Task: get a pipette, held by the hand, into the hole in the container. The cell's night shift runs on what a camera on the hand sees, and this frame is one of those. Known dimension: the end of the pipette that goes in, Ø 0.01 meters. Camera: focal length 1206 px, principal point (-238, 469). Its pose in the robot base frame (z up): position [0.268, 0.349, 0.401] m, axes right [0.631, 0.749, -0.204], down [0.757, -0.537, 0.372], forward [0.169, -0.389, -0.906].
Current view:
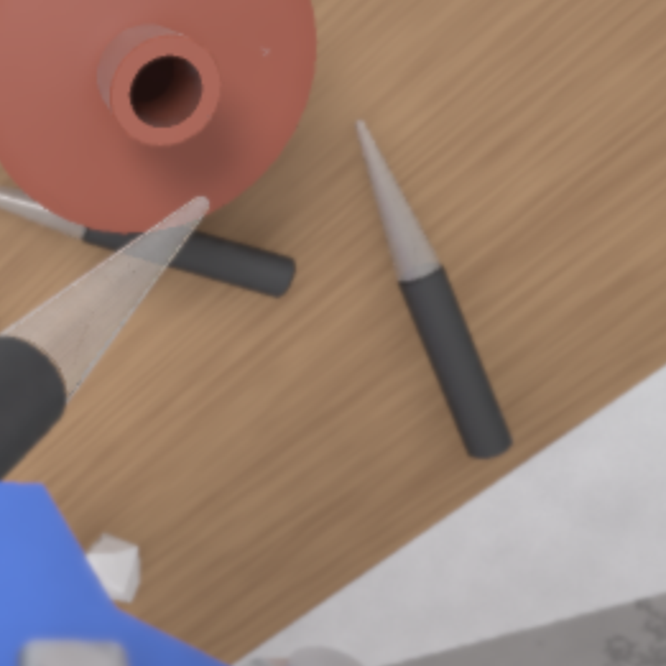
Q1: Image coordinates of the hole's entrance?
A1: (165, 92)

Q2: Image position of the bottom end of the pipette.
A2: (201, 204)

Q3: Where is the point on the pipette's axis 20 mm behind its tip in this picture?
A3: (121, 281)

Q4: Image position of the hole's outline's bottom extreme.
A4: (161, 127)

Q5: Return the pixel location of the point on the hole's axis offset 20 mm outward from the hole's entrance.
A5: (179, 104)

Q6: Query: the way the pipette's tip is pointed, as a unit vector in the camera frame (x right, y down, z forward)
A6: [0.63, -0.54, 0.56]

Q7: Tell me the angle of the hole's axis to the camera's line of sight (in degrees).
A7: 7.6°

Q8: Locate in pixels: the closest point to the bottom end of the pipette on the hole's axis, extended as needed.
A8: (211, 132)

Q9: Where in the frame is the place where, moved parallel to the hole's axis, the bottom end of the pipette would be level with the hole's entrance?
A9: (158, 145)

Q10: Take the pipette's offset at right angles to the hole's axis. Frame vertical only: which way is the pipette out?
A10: Toward the bottom

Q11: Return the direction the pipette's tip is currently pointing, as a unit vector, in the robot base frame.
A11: [0.08, 0.55, -0.83]

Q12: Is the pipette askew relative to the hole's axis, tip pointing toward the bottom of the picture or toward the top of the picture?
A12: Up

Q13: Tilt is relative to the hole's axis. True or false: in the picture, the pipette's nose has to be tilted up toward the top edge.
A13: False

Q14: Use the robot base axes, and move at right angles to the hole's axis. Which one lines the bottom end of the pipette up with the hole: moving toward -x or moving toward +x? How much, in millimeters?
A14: -x, 6.1 mm

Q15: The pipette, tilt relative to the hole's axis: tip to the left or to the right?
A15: Right

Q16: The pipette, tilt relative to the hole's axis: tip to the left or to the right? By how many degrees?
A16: Right, 28.1°
